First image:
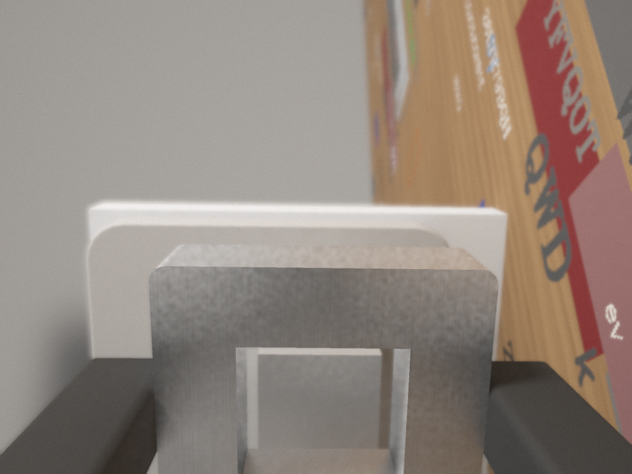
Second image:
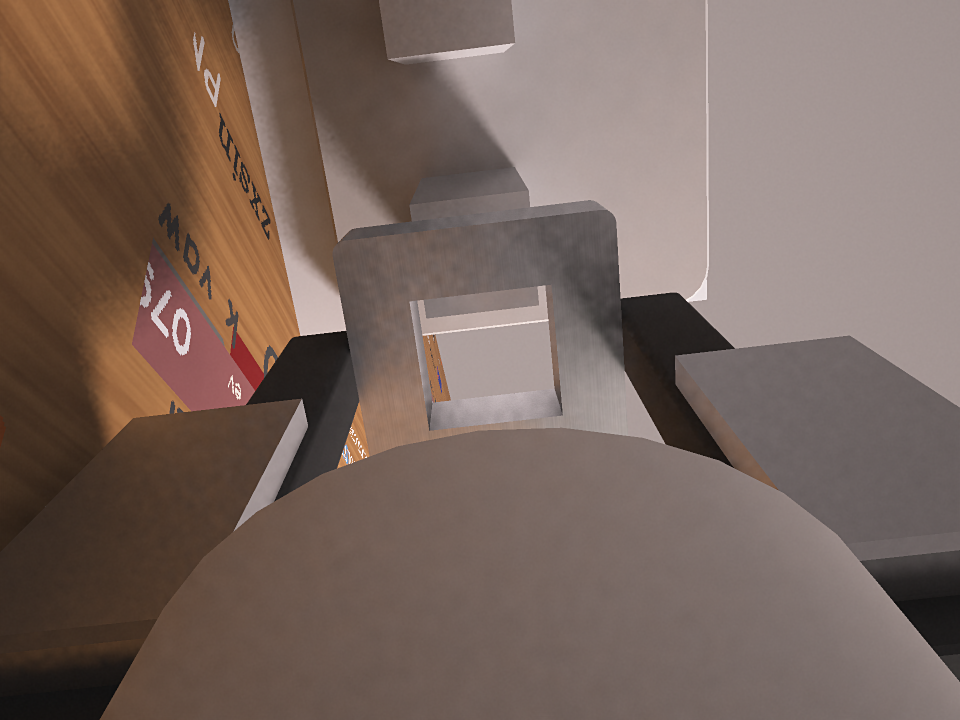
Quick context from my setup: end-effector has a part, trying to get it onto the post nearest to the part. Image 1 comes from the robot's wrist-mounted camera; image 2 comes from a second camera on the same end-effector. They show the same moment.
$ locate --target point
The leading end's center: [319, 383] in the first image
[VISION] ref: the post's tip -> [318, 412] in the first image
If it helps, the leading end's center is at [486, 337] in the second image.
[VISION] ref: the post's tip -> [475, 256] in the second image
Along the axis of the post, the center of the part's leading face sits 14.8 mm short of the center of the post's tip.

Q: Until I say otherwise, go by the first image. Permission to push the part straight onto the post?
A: Not yet. Shift the part 13 mm away from the camera. Then slide it straight on.
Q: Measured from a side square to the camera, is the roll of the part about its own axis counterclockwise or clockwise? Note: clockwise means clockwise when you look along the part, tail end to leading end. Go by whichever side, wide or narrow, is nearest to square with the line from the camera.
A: clockwise
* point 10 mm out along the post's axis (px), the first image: [319, 438]
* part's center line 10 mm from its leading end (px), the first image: [321, 413]
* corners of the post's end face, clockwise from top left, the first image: [257, 354], [381, 355], [377, 467], [258, 466]
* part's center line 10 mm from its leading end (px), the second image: [487, 353]
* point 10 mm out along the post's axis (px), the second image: [476, 267]
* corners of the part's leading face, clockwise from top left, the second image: [342, 229], [601, 198], [615, 434], [384, 461]
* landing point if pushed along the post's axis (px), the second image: [484, 315]
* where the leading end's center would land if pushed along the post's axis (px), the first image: [318, 350]
